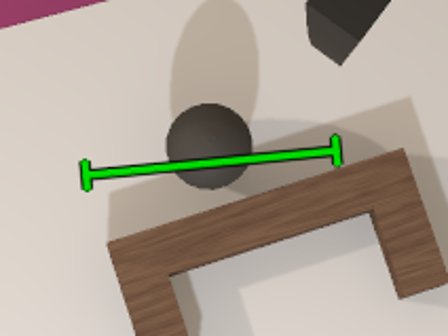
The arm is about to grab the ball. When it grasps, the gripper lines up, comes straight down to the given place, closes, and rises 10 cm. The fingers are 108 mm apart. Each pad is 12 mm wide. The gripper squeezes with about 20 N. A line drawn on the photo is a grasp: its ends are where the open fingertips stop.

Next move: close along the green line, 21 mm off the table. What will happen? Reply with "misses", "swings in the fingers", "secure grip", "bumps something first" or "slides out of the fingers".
secure grip
